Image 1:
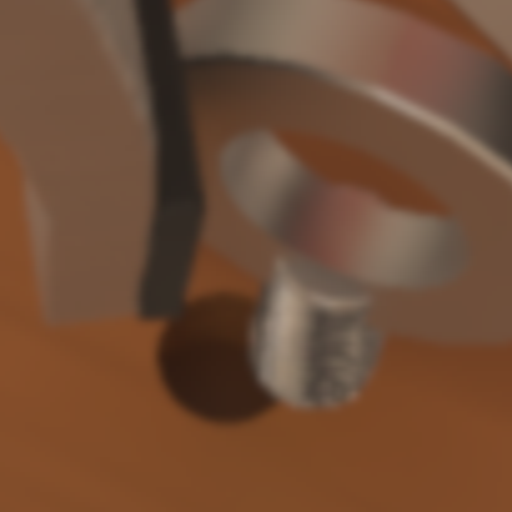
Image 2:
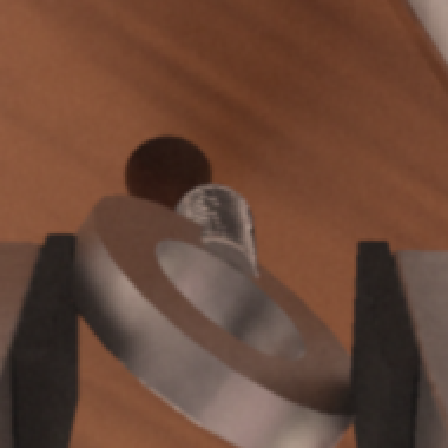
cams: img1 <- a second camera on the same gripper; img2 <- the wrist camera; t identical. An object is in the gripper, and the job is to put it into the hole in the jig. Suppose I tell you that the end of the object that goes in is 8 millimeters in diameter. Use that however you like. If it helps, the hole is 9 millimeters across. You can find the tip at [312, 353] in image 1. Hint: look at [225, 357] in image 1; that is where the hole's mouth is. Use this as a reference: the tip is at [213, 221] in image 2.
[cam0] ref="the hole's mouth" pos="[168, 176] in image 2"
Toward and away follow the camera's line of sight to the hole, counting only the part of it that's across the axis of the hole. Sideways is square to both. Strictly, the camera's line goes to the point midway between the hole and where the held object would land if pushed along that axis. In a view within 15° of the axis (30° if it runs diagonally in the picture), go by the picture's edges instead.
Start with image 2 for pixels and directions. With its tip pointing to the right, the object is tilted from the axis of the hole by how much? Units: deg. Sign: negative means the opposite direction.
0
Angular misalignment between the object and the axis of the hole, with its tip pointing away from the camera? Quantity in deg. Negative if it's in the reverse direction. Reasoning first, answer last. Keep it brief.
If it were straight, the object would be seen about 26° from end-on
It's seen about 19° from end-on
Its rear end leans 26 - 19 = 7° nearer to the camera, so its tip points further from the camera
=> +7
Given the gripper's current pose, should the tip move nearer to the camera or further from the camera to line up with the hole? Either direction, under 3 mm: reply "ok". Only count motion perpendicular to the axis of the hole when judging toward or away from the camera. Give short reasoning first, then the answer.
Image 2: tip at [213, 221], hole at [168, 176]
Image 1: tip at [312, 353], hole at [225, 357]
Let g be the gap along the axis, d the offset away from image 2's camera, and s the offset to the right in image 2
s ≈ 4.8 mm
In image 2 it looks 3.8 mm out along the axis: 0.4 g + 0.91 d - 0.04 s = 3.8
In image 1 it looks 1.8 mm out along the axis: 0.29 g - 0.89 d + 0.36 s = 1.8
Solving: g = 5.8 mm, d = 1.8 mm
=> ok
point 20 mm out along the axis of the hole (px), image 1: [254, 261]
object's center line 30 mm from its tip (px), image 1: [372, 125]
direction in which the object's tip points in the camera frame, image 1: [0.03, 0.42, 0.91]
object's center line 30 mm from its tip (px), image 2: [213, 351]
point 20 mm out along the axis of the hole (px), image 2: [157, 270]
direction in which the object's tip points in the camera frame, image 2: [0.00, -0.15, 0.99]
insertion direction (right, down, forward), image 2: [0.01, -0.27, 0.96]
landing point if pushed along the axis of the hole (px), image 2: [213, 196]
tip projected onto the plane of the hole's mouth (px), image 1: [301, 378]
